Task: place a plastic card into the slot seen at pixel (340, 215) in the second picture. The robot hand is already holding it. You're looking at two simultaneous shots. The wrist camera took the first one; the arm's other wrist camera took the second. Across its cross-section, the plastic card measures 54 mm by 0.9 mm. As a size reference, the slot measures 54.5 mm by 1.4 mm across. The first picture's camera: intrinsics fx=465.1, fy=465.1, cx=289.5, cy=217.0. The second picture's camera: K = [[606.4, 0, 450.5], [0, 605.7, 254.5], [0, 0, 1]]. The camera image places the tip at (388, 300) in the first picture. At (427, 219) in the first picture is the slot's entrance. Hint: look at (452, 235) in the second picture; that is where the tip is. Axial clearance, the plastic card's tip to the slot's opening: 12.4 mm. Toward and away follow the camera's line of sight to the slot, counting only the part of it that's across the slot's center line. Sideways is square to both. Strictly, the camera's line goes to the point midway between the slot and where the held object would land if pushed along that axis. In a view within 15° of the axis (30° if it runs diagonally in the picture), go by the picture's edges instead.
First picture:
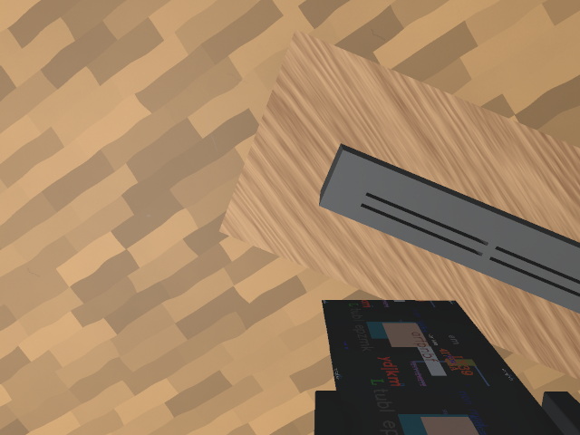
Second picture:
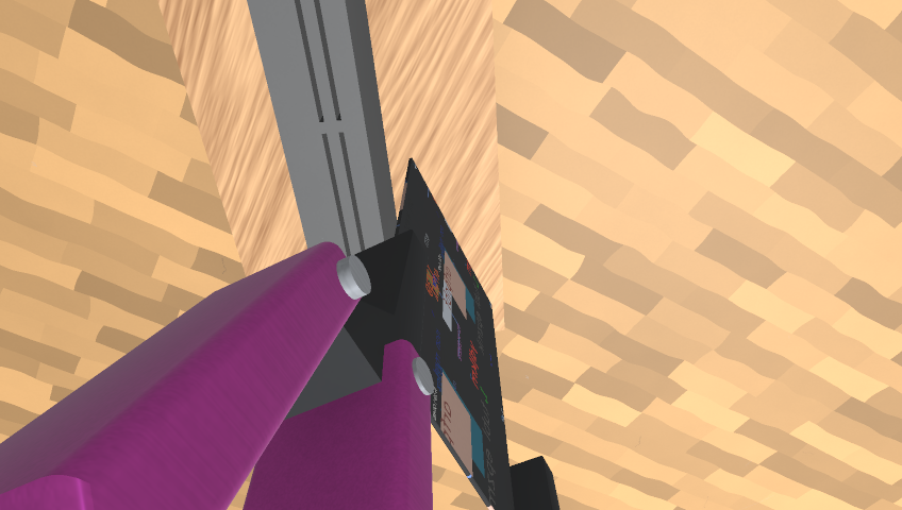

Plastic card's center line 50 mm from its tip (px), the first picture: (423, 372)
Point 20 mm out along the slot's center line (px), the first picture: (438, 231)
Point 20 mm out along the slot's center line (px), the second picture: (330, 249)
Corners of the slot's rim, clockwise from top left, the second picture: (322, 136), (327, 136), (356, 283), (352, 283)
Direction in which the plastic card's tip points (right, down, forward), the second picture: [0.00, -0.47, 0.88]
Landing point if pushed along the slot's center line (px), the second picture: (452, 215)
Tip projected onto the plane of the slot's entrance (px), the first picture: (384, 289)
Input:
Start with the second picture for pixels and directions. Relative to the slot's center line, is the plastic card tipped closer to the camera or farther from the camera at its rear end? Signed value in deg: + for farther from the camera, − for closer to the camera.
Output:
-5
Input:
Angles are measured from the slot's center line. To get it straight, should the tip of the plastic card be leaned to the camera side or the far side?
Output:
Lean it 5° to the camera side.
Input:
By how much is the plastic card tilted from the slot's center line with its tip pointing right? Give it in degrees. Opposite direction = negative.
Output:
+1
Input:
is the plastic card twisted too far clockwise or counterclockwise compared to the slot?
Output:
counterclockwise
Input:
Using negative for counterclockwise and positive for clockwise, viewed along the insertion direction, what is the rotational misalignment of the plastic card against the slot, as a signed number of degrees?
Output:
-22°
